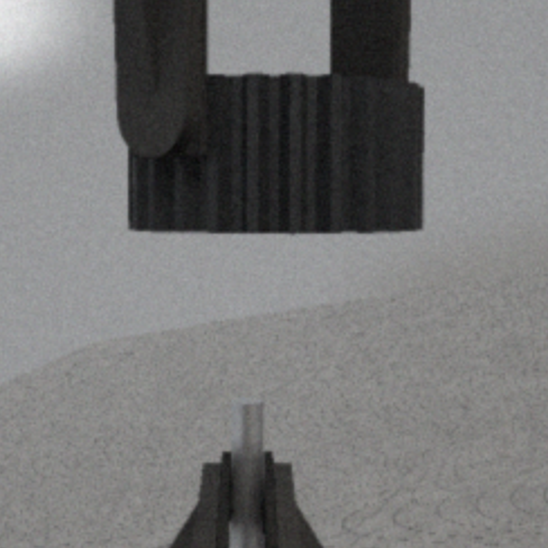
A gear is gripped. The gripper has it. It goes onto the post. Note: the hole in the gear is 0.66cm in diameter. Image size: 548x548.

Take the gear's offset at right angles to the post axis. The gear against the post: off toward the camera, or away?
toward the camera
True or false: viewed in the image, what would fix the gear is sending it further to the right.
False
